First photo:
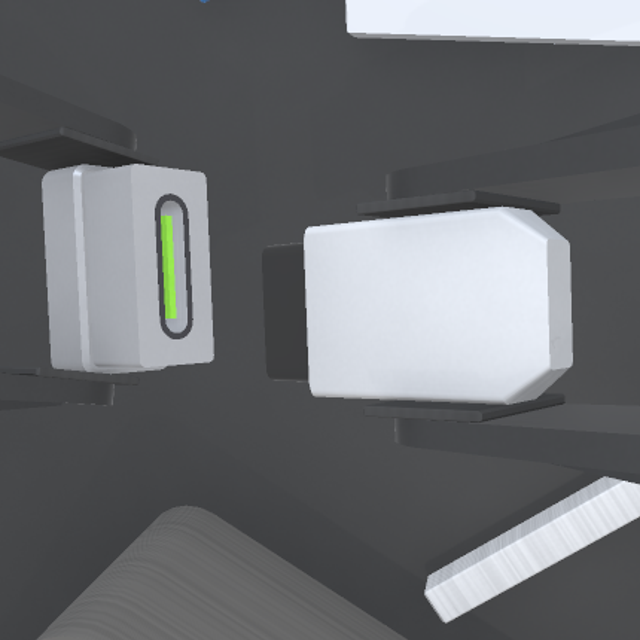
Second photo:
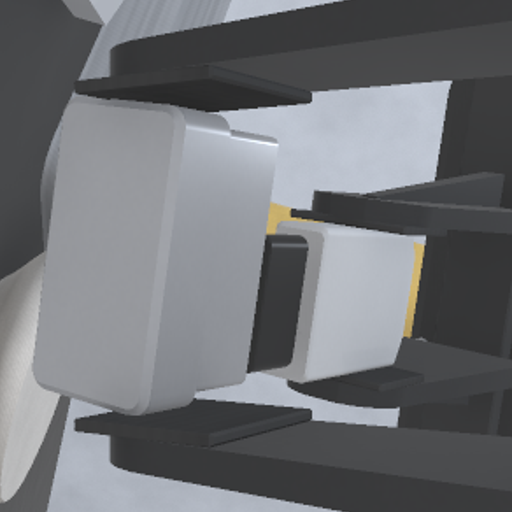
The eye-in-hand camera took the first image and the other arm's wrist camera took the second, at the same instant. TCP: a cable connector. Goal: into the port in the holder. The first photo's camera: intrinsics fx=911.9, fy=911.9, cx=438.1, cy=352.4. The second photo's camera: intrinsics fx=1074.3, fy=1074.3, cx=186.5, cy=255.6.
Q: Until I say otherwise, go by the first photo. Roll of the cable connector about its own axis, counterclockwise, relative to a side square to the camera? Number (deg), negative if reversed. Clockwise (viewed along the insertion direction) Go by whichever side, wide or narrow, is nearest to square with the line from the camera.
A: 0

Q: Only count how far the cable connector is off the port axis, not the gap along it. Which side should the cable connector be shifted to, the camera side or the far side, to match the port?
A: The camera side, 3.8 mm.

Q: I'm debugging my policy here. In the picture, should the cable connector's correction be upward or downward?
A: Upward
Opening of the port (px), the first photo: (174, 267)
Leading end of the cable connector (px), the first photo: (272, 313)
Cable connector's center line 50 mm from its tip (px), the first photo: (545, 304)
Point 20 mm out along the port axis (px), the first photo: (256, 260)
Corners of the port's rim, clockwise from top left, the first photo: (159, 200), (182, 202), (188, 331), (165, 332)
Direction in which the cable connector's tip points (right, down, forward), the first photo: [-0.81, 0.00, 0.58]
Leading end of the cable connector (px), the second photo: (251, 304)
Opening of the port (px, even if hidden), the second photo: (213, 253)
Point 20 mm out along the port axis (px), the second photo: (287, 254)
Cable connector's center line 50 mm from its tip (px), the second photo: (389, 294)
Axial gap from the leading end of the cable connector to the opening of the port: 18.7 mm
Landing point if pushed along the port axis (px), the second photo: (180, 308)
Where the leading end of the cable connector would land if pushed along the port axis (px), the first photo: (195, 315)

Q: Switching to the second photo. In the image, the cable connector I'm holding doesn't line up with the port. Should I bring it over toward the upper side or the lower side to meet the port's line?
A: upper

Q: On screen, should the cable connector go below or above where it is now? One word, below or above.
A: above

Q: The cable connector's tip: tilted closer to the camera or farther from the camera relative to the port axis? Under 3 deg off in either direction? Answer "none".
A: none

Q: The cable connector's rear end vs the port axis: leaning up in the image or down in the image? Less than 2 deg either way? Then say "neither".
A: neither
